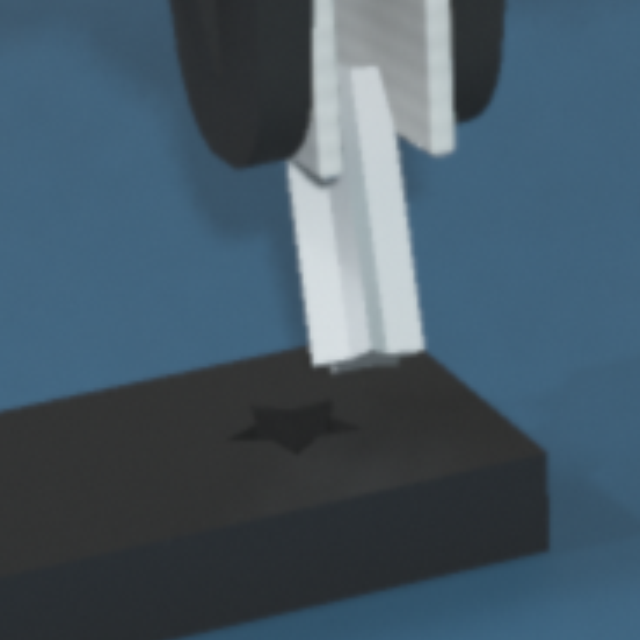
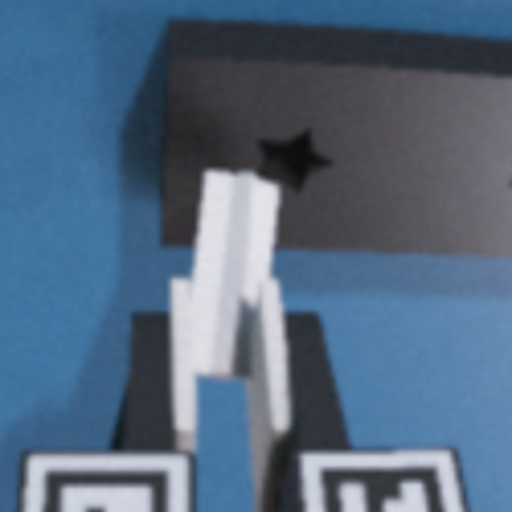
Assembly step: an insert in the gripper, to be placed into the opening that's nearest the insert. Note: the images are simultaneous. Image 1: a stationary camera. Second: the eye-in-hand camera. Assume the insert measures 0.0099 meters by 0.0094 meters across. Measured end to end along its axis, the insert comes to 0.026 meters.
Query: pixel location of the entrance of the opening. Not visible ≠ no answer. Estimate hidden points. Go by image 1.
(293, 425)
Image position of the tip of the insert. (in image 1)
(367, 360)
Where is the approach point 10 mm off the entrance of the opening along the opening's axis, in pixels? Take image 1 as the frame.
(286, 321)
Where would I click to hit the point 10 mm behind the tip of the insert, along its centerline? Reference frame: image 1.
(353, 251)
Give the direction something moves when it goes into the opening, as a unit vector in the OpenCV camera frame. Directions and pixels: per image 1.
[0.11, 0.87, 0.49]
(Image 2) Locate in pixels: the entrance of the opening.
(290, 161)
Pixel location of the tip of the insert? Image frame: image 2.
(238, 182)
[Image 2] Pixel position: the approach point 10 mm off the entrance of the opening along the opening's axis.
(298, 211)
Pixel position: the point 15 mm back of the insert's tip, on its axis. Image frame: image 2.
(225, 292)
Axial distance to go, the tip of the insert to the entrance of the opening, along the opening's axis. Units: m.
0.0047 m
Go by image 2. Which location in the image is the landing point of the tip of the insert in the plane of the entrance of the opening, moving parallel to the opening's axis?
(236, 159)
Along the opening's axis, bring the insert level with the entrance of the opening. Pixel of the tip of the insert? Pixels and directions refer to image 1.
(370, 408)
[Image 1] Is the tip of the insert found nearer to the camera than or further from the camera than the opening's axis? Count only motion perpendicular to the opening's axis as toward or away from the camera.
Further
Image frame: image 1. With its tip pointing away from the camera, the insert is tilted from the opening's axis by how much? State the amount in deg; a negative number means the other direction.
-33
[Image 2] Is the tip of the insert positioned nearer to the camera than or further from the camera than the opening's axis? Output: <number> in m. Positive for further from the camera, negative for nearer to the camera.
-0.0015
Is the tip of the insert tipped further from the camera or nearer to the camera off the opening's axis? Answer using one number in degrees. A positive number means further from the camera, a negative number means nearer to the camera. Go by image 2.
-30
